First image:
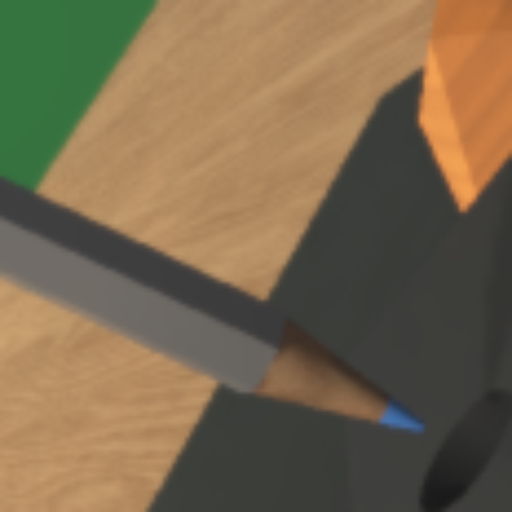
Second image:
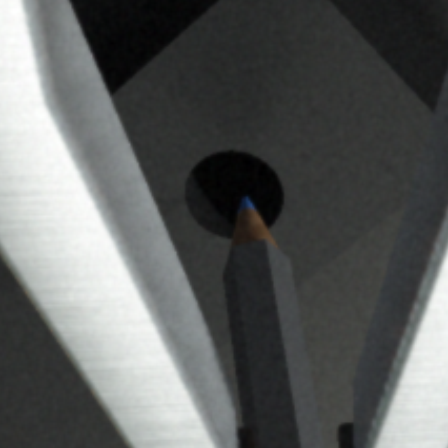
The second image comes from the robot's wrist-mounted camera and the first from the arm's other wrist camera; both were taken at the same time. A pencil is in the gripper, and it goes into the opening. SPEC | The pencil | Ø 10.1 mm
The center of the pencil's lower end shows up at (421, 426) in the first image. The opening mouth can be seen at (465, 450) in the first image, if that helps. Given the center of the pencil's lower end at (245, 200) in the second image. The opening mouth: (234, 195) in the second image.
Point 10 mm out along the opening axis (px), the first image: (385, 396)
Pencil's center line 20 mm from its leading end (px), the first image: (244, 342)
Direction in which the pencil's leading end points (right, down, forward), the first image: [0.90, 0.43, -0.01]
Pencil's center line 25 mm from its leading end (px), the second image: (260, 296)
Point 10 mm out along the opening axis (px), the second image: (230, 227)
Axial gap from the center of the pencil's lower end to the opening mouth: 6 mm
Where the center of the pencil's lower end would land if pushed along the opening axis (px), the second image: (247, 181)
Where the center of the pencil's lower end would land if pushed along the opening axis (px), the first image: (471, 460)
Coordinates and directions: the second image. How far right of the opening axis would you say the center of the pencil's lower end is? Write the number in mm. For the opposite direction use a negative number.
+2
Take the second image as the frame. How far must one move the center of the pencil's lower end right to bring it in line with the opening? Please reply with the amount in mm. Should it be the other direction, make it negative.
-2
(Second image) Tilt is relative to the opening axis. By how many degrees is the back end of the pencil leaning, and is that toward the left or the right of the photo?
8°, toward the right.
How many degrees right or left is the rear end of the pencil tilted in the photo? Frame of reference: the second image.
8° right.
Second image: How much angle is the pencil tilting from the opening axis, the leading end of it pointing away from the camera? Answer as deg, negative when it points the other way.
-3
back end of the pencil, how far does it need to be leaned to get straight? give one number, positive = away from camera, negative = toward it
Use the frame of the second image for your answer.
-3°
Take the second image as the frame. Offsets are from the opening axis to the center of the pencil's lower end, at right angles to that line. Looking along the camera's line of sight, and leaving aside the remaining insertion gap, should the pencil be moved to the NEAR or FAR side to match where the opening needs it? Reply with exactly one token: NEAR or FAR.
FAR
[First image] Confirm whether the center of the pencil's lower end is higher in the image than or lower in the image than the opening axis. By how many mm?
1 mm lower
